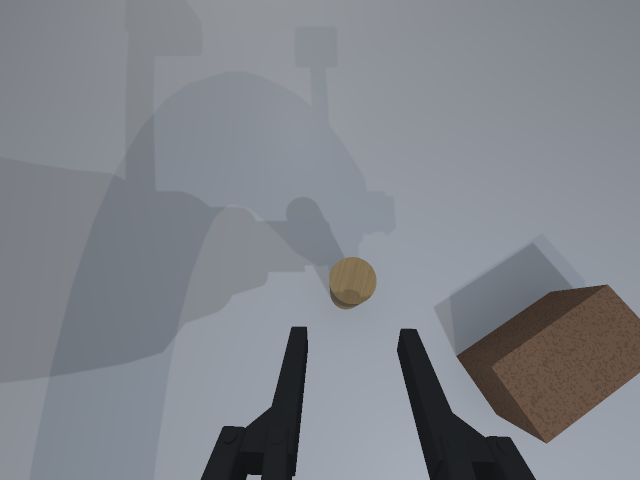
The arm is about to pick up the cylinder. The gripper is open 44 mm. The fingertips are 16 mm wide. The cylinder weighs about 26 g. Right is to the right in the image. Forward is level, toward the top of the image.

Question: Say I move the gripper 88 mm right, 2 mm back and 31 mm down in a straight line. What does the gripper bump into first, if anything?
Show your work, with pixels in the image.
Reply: Path of the gripper's tip: [352, 339] to [500, 339]
Height above the table: 90 mm to 59 mm
Nothing is in the way.
Answer: Nothing
